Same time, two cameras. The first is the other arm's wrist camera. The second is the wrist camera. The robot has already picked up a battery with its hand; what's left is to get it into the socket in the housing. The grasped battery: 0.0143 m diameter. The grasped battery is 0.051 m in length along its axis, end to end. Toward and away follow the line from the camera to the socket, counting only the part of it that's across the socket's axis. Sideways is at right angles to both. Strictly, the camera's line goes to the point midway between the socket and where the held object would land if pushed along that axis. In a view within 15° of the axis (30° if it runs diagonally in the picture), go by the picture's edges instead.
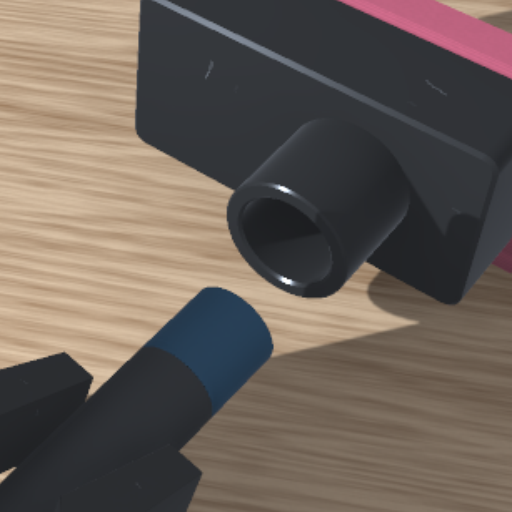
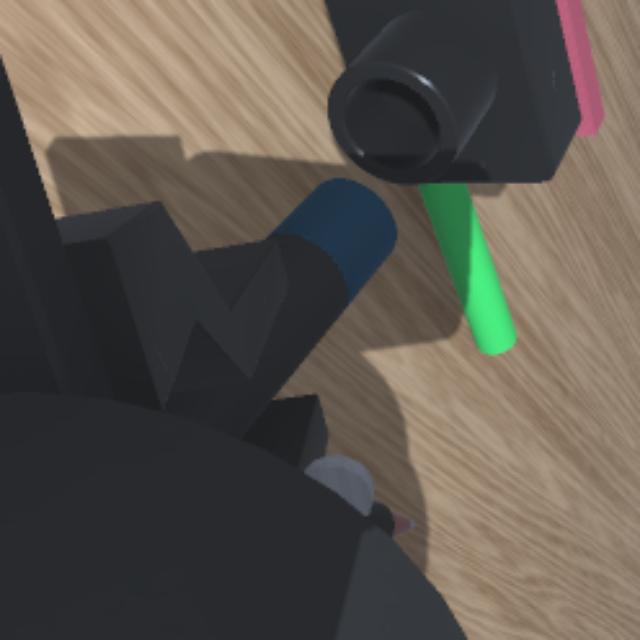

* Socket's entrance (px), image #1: (284, 242)
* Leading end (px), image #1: (235, 323)
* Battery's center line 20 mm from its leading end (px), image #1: (150, 408)
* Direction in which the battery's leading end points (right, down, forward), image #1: [0.67, -0.57, 0.47]
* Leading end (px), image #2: (354, 219)
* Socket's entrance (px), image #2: (390, 126)
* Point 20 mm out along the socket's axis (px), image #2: (334, 196)
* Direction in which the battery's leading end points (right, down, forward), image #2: [0.44, -0.45, 0.78]
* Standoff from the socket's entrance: 20 mm
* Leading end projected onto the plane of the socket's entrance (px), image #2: (407, 148)
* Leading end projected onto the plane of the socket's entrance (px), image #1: (307, 247)

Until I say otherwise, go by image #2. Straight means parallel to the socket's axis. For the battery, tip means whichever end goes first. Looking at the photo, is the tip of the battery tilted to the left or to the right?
To the right.

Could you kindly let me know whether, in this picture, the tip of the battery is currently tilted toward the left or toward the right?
The tip is tilted toward the right.

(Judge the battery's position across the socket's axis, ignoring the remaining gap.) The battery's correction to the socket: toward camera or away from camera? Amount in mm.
Toward camera, 1 mm.

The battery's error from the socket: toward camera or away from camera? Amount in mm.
Away from camera, 1 mm.

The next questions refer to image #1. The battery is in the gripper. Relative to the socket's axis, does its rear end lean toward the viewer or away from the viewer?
Away
